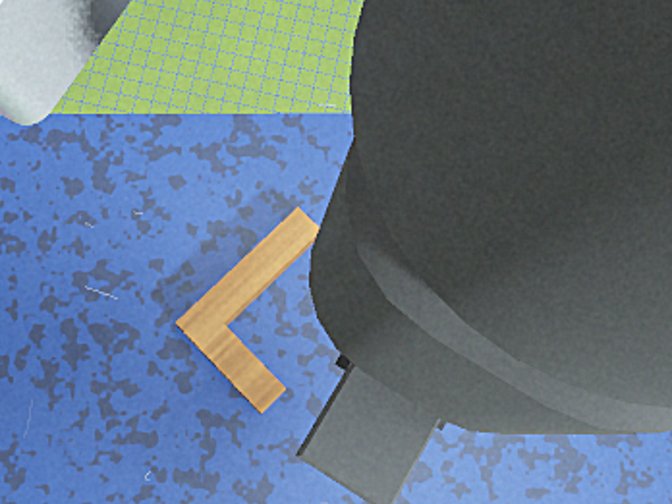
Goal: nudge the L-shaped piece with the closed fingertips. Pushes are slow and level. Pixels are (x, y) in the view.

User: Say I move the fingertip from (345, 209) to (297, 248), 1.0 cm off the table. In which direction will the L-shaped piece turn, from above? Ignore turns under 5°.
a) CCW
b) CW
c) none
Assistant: c
